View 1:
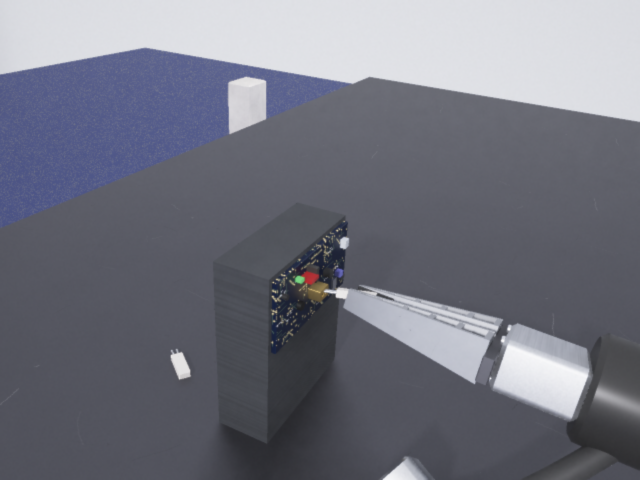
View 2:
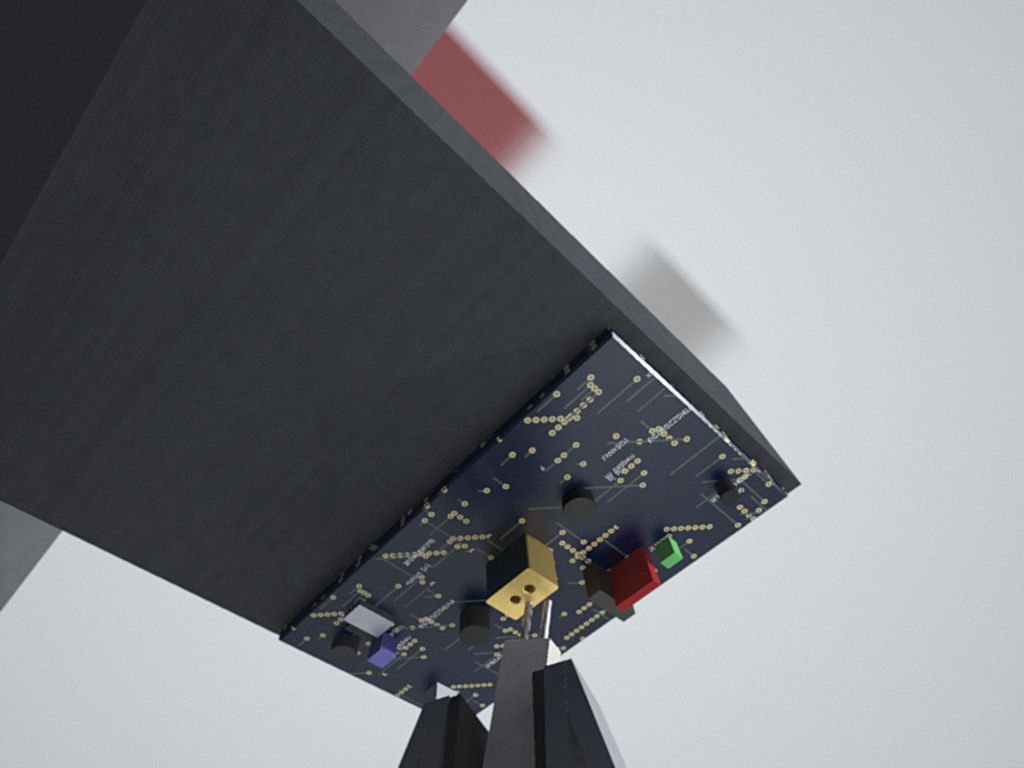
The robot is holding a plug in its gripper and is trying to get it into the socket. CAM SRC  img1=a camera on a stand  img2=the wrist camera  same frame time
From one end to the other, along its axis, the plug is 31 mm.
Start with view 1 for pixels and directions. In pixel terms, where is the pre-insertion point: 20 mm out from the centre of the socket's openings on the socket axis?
[354, 303]

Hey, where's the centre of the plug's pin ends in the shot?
[324, 290]

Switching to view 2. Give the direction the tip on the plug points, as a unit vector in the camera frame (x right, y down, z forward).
[0.16, -0.66, 0.73]

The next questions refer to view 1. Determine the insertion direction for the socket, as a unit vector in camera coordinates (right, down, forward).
[-0.89, -0.25, 0.39]

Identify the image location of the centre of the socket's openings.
[324, 293]

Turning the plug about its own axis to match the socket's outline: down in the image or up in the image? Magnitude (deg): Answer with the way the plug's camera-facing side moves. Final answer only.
down, 22 degrees

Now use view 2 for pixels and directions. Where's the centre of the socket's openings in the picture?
[522, 594]

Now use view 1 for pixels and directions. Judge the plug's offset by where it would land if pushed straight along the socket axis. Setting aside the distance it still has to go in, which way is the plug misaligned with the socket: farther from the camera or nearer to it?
Nearer

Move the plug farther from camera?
Yes

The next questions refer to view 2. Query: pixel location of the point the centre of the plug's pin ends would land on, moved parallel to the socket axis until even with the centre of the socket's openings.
[538, 598]

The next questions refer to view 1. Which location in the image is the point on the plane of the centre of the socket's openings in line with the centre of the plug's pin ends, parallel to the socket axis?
[323, 290]

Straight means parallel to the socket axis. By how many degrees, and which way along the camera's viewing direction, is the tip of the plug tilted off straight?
15° toward the camera

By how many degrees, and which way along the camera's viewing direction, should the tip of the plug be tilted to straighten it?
15° away from the camera

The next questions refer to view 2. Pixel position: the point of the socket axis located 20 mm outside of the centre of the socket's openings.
[531, 709]

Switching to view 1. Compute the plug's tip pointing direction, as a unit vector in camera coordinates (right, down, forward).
[-0.98, -0.12, 0.13]

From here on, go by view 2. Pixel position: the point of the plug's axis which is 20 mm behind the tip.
[520, 731]

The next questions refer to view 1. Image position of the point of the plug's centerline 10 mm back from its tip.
[341, 292]

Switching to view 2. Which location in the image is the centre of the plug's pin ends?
[538, 602]
